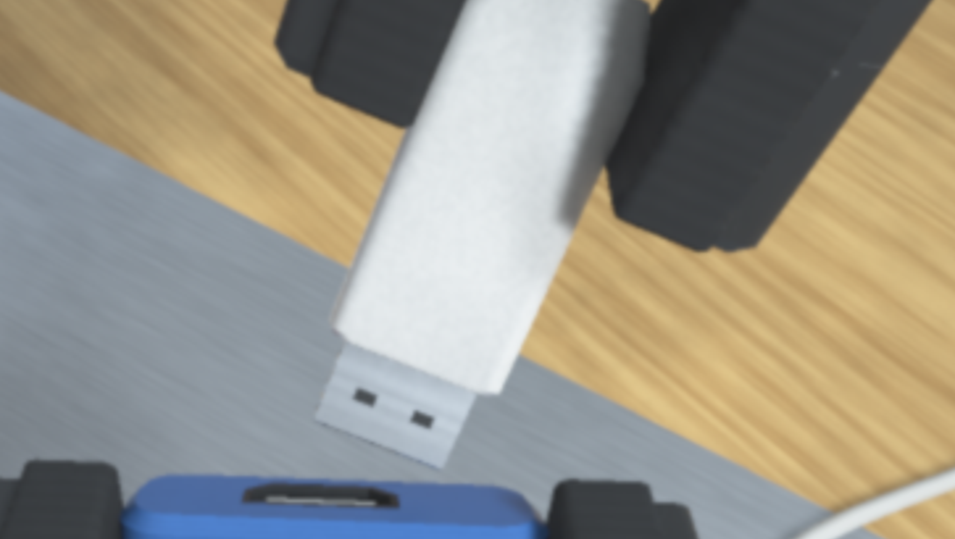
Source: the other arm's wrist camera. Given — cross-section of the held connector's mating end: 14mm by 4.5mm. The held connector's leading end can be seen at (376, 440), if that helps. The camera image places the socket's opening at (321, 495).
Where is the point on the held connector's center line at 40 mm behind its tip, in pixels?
(545, 49)
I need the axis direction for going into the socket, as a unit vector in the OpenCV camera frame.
[-0.03, 0.95, 0.32]
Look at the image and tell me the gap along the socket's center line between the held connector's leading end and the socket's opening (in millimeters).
5.4 mm
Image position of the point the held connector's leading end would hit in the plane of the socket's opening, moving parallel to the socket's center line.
(374, 489)
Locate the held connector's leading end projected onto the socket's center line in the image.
(322, 445)
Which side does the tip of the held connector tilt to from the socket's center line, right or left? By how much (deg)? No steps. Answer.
left, 20°
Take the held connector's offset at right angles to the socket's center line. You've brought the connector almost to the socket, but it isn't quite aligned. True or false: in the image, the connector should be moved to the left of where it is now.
True
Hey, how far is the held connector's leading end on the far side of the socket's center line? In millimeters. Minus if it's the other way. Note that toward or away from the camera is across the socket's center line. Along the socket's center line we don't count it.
2.5
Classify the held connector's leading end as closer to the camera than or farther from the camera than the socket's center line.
farther
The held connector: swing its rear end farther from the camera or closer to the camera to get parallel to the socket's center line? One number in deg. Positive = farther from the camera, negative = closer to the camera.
-1
